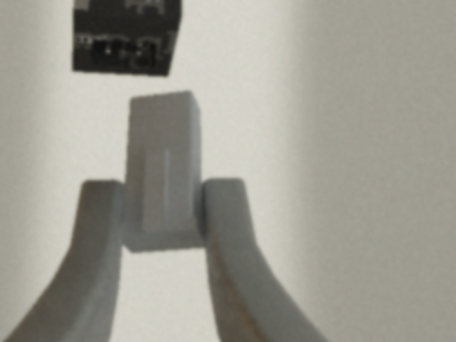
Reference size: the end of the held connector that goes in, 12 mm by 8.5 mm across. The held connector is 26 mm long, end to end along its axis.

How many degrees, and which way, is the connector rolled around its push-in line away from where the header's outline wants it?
21° counterclockwise.

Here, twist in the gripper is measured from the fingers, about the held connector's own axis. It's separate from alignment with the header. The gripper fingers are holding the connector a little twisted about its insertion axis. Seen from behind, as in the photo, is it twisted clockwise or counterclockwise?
Counterclockwise

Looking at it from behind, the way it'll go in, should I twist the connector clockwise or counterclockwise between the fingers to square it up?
clockwise

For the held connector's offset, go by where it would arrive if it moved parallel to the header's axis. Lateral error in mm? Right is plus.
8.1 mm

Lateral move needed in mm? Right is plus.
-8.1 mm

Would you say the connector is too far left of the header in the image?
No
